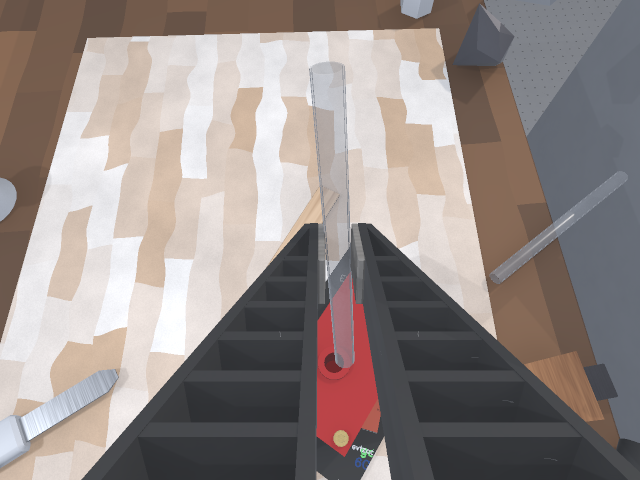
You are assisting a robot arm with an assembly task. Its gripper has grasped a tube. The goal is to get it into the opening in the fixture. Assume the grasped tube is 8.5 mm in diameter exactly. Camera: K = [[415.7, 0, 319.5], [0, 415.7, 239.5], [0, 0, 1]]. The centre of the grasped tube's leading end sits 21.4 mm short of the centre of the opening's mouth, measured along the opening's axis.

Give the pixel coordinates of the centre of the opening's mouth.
[334, 362]

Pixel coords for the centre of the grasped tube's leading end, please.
[344, 359]

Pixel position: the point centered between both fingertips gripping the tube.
[337, 243]

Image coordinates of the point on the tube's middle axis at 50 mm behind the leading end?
[340, 283]

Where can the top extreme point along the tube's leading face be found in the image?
[344, 351]

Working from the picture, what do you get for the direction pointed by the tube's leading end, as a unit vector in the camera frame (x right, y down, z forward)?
[0.07, 0.74, 0.67]

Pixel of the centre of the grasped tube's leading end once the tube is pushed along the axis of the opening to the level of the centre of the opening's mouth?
[343, 365]

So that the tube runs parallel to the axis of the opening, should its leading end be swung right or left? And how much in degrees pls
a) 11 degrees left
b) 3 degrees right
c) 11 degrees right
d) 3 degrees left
d

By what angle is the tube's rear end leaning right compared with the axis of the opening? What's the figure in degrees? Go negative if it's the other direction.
-3

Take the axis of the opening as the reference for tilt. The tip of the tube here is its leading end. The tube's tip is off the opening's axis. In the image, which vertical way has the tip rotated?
Down

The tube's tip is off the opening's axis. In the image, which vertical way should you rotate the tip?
Up

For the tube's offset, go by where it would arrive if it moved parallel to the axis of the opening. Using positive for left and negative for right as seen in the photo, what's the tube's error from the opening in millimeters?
-4 mm

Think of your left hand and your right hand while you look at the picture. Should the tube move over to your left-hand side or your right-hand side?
It should move over to the left-hand side.

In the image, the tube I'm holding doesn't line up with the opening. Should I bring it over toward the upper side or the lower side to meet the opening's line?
upper

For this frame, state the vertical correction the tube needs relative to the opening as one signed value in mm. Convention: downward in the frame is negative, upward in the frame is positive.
+1 mm
